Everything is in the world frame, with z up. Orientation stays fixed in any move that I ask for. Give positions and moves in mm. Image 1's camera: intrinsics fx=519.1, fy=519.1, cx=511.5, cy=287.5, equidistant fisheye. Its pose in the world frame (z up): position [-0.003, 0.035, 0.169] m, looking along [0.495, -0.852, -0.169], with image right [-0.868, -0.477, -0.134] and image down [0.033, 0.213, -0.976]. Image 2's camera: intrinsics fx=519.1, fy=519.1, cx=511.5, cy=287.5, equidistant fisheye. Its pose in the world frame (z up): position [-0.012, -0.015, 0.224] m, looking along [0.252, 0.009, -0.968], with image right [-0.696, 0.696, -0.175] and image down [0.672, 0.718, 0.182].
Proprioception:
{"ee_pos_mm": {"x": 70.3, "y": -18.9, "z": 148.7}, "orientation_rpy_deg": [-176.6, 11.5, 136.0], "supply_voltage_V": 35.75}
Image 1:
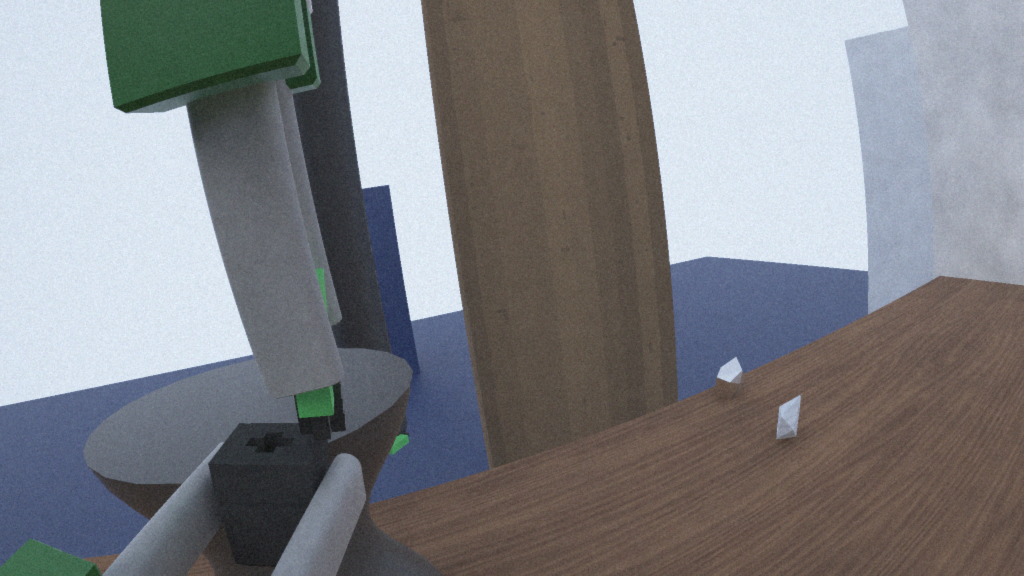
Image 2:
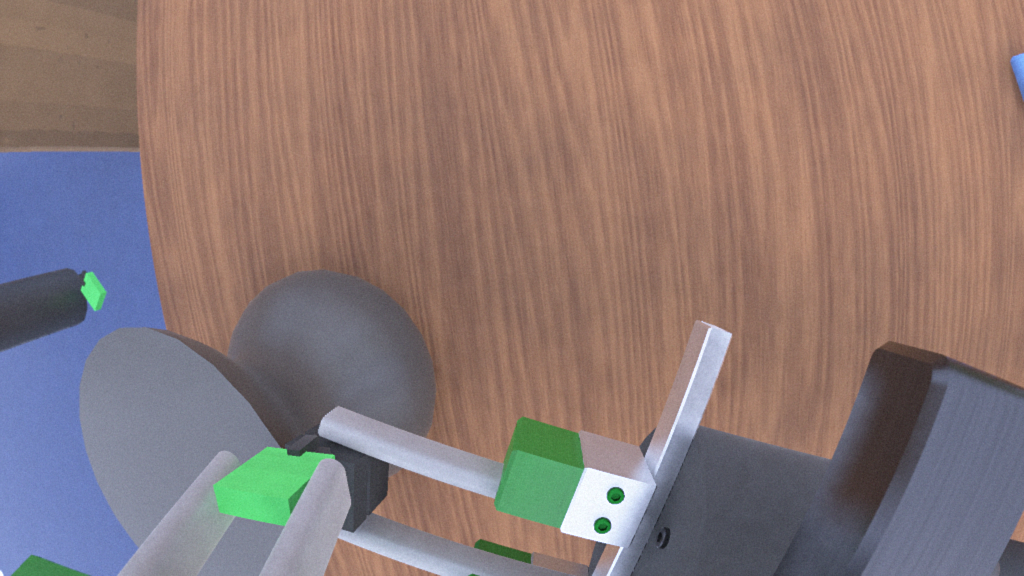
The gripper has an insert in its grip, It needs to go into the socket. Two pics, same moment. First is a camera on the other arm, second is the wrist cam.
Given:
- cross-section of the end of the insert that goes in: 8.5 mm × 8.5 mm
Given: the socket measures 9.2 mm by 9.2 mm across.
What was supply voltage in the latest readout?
35.75 V

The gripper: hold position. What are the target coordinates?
{"x": 70.3, "y": -18.9, "z": 148.7}

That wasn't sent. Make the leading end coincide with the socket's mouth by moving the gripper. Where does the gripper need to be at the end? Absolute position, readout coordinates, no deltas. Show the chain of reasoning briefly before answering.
Now at {"x": 70.3, "y": -18.9, "z": 148.7}
Move by {"x": 9.2, "y": 6.8, "z": -1.4}
x: 70.3 + 9.2 = 79.5
y: -18.9 + 6.8 = -12.1
z: 148.7 - 1.4 = 147.3
=> {"x": 79.5, "y": -12.1, "z": 147.3}
